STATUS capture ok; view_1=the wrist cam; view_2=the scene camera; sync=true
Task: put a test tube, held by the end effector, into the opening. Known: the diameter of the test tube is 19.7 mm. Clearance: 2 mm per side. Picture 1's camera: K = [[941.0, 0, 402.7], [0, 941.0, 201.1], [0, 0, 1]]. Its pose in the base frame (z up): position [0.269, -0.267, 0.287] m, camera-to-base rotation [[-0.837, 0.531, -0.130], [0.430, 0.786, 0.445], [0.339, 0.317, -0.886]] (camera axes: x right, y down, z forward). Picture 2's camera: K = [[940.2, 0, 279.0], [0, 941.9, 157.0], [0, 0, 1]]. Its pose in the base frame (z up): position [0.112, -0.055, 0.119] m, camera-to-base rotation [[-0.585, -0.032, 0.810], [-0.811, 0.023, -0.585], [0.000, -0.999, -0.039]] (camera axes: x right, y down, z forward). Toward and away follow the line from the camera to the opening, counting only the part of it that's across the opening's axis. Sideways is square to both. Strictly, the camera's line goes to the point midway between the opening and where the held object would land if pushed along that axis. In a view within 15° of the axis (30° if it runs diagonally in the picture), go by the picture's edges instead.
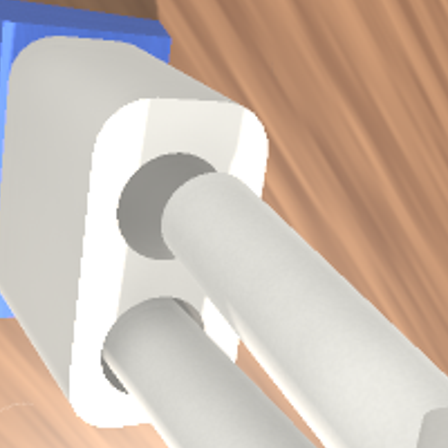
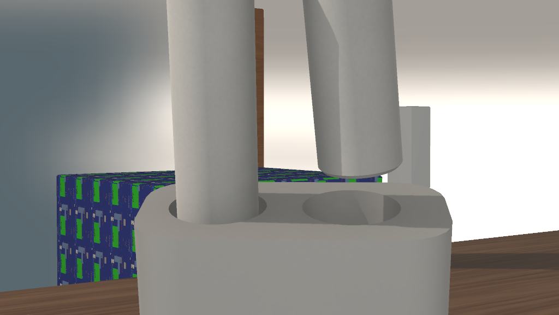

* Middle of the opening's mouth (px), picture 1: x=172, y=207
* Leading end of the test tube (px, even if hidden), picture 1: x=207, y=215
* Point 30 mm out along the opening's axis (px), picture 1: x=236, y=261
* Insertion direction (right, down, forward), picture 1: [-0.57, -0.33, 0.75]
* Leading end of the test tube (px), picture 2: x=360, y=166
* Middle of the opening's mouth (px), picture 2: x=351, y=206
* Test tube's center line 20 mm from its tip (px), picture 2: x=353, y=82
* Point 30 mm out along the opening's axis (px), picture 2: x=352, y=84
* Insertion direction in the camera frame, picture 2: [0.01, 0.95, 0.30]
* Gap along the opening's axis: 10.9 mm
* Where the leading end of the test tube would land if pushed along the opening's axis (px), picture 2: x=359, y=210
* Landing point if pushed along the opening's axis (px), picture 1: x=185, y=198
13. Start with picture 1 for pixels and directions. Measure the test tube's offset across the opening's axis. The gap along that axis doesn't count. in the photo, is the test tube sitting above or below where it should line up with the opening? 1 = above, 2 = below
1
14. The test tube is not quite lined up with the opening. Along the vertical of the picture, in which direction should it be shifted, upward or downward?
Downward
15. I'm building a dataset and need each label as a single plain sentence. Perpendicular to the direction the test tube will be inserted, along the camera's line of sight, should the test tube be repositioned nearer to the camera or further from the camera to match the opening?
It should be repositioned nearer to the camera.
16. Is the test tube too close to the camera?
No.
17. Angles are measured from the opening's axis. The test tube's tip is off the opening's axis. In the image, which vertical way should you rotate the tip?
Down
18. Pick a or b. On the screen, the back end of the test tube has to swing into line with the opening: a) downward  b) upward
b
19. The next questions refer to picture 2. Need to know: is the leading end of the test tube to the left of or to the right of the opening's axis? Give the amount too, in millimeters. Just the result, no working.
2.0 mm right
